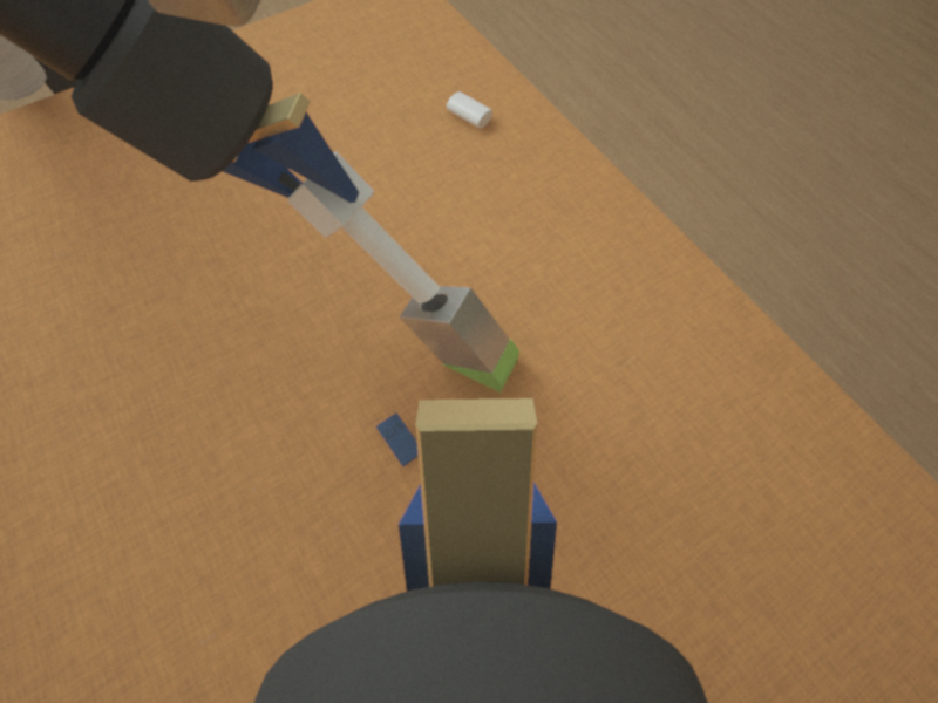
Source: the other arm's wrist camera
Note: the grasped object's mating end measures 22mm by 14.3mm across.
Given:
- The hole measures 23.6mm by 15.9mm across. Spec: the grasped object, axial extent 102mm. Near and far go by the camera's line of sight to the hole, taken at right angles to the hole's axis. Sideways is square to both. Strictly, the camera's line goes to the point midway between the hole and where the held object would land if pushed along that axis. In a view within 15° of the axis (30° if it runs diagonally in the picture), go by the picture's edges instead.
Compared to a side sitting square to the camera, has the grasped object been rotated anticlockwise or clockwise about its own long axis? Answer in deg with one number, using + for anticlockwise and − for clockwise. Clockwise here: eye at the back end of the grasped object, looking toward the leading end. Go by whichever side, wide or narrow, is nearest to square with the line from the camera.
28
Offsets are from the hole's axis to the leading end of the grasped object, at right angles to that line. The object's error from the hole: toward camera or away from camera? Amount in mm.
Toward camera, 3.5 mm.
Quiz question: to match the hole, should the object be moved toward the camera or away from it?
Away from it
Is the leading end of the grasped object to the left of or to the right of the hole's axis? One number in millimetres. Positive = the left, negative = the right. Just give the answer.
-0.6
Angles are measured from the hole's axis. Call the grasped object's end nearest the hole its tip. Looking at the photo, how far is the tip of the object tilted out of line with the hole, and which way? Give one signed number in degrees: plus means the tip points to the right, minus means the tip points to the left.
4°
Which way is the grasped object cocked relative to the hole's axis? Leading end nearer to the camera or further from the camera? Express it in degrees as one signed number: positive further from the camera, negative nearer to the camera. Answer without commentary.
-16
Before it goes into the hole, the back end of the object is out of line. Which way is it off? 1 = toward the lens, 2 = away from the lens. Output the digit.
2
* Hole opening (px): [433, 301]
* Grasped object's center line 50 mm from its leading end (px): [374, 240]
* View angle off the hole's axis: 56°
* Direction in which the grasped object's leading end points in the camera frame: [0.64, 0.64, 0.42]
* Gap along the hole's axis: 9.1 mm
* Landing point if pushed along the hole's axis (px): [435, 303]
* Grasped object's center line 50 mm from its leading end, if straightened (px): [383, 241]
